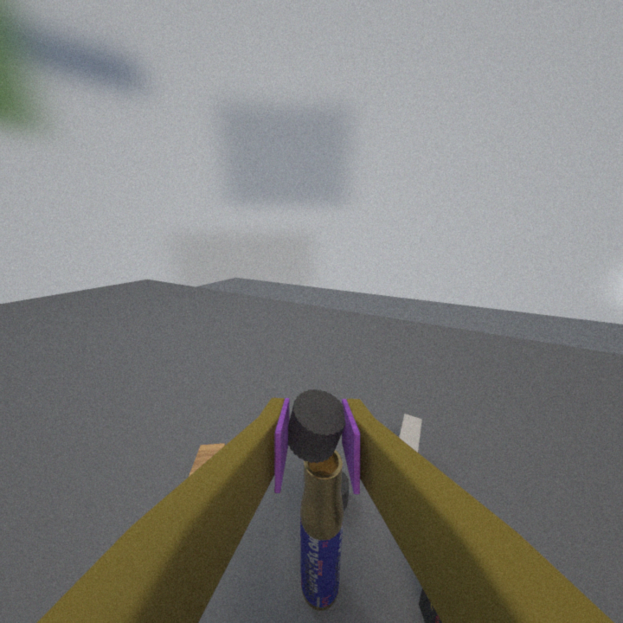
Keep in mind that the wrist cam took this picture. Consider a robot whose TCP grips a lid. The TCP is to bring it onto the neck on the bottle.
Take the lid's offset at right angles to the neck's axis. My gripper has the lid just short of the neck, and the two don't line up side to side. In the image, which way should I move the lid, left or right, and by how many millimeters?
Right, 6.5 mm
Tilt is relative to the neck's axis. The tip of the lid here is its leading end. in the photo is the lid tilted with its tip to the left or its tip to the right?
left
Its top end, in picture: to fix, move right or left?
left
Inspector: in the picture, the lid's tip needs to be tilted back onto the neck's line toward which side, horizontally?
Right
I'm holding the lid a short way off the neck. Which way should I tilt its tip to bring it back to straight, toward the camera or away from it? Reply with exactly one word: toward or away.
toward
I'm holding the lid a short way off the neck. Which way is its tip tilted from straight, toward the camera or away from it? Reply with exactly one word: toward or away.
away
